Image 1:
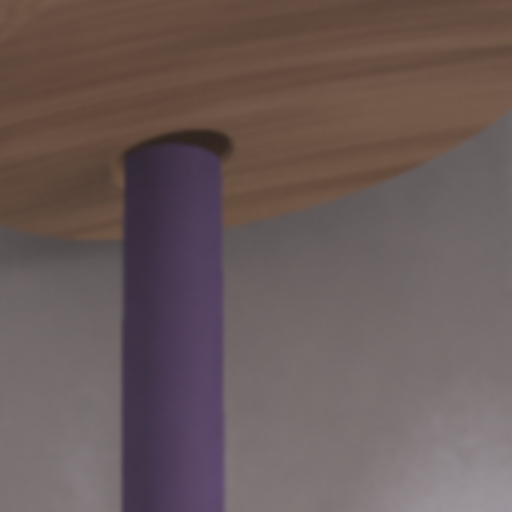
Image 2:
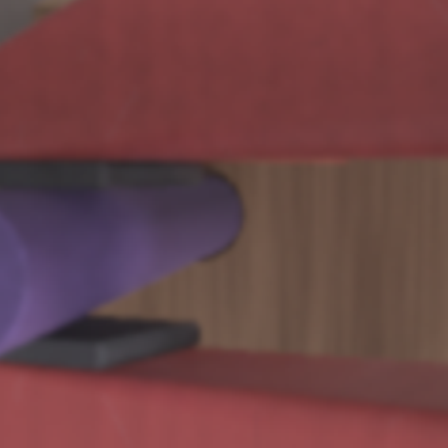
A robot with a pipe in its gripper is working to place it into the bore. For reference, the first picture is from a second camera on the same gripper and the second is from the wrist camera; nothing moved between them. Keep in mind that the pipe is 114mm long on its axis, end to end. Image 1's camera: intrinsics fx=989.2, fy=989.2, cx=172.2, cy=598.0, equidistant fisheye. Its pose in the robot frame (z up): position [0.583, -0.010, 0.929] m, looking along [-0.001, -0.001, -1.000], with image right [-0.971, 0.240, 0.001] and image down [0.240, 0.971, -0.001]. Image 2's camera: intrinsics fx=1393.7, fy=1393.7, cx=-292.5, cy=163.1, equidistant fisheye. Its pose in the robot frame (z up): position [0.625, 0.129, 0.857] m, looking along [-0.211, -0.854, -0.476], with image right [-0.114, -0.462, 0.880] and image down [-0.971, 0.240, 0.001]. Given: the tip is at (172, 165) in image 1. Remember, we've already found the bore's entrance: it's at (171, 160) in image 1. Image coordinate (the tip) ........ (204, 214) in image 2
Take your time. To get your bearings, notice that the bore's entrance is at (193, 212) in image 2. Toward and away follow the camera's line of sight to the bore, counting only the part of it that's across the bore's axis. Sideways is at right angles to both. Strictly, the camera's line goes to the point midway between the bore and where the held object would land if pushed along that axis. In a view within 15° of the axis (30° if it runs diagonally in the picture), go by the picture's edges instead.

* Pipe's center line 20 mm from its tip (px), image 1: (172, 341)
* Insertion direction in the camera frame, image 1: [-0.24, -0.97, 0.00]
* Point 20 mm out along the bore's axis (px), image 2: (170, 256)
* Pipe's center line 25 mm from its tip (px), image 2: (176, 221)
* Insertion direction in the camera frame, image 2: [0.46, -0.24, 0.85]
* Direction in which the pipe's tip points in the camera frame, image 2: [0.47, 0.00, 0.88]
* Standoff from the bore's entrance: 1 mm
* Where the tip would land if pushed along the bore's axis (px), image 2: (205, 211)
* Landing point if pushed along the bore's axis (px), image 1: (169, 154)

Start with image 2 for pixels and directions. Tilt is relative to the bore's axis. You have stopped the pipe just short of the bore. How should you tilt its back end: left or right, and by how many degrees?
Right, 6°

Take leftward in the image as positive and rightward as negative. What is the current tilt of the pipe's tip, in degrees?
-6°

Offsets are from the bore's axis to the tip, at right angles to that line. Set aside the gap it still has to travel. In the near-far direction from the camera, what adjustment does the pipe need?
Move it farther from the camera.

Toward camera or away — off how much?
1 mm toward the camera.

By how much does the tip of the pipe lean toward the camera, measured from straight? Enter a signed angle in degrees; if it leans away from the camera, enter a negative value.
-13°

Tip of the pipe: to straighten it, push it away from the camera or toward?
Toward
